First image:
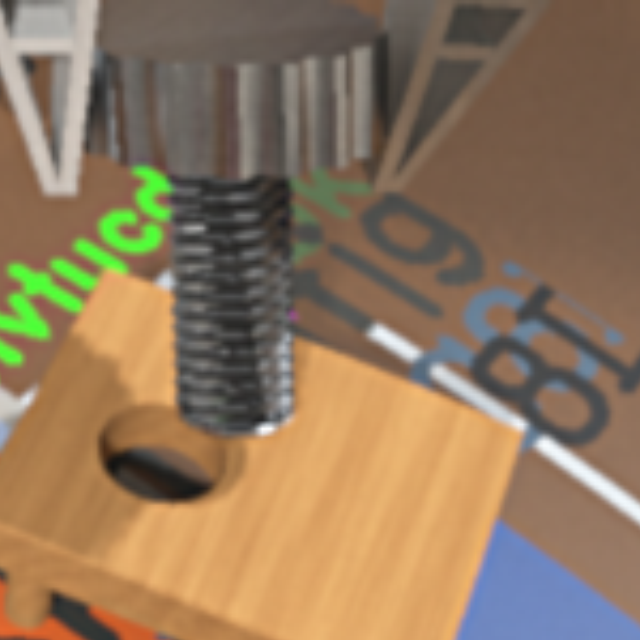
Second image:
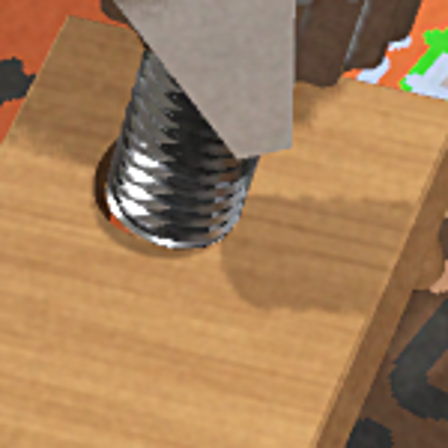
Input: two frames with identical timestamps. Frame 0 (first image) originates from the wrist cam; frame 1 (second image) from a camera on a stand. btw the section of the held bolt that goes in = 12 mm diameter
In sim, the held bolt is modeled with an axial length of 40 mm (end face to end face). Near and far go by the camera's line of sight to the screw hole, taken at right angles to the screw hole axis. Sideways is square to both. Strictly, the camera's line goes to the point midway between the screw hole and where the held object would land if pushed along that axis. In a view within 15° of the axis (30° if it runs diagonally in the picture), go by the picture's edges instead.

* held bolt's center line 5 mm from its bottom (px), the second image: (184, 163)
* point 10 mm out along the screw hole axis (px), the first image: (174, 388)
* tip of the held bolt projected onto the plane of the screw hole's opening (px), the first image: (226, 447)
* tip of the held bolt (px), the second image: (172, 201)
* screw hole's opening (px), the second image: (168, 177)
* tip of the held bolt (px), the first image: (234, 413)
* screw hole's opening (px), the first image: (162, 452)
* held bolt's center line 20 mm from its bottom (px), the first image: (230, 225)
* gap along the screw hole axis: 5 mm
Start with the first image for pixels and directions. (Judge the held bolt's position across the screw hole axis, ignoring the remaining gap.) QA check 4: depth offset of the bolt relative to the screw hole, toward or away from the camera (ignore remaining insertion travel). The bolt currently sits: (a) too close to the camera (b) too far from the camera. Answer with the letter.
b
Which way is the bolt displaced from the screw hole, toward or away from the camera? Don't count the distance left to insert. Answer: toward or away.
away
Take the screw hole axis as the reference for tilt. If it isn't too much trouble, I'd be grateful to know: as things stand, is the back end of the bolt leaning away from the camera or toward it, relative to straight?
Away
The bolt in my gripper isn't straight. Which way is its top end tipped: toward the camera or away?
Away from the camera.
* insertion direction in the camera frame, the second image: [0.02, 0.57, 0.82]
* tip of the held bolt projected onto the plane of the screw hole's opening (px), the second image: (183, 237)
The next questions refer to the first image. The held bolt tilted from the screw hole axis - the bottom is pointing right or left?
right
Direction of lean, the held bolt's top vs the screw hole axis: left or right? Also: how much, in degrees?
11° left
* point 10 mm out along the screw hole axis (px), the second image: (146, 111)
